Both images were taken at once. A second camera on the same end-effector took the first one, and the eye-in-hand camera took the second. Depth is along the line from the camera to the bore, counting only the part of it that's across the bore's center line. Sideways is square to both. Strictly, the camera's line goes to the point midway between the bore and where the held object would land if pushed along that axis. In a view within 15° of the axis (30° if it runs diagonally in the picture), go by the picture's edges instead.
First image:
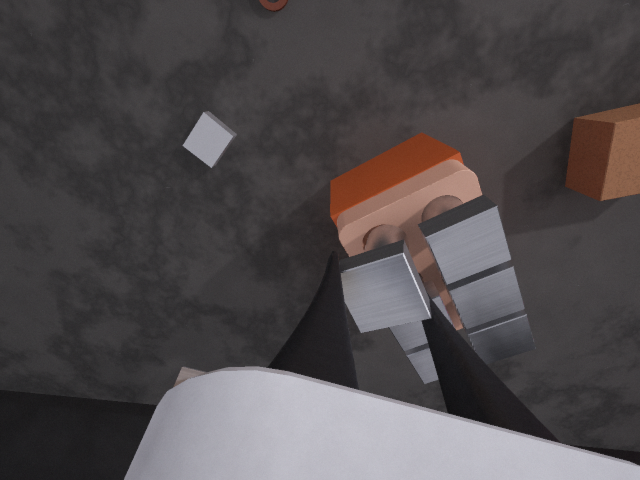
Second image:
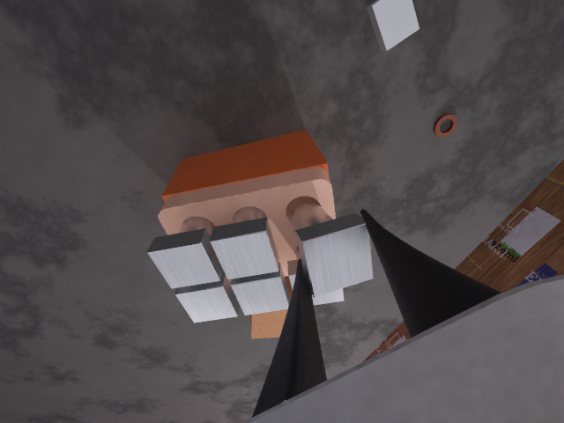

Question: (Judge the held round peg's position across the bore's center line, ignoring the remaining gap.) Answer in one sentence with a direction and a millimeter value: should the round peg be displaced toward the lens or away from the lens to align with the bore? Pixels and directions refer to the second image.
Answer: It should be displaced 2.9 mm toward the lens.
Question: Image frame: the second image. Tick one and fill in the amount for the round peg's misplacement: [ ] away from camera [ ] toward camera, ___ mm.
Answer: Away from camera, 2.9 mm
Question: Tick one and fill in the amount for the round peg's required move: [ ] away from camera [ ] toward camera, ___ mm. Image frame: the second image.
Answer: Toward camera, 2.9 mm
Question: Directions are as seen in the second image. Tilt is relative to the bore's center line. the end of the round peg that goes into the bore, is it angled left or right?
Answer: left
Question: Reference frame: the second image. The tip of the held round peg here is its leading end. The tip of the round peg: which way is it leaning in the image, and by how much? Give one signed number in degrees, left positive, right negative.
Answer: 13°
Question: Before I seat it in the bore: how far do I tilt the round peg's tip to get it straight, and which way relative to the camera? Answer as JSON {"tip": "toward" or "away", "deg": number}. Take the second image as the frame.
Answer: {"tip": "toward", "deg": 11}
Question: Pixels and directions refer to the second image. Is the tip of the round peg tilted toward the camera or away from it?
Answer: away
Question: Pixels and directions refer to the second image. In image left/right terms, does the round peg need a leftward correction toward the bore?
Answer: Yes
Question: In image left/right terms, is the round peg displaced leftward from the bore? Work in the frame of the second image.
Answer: No
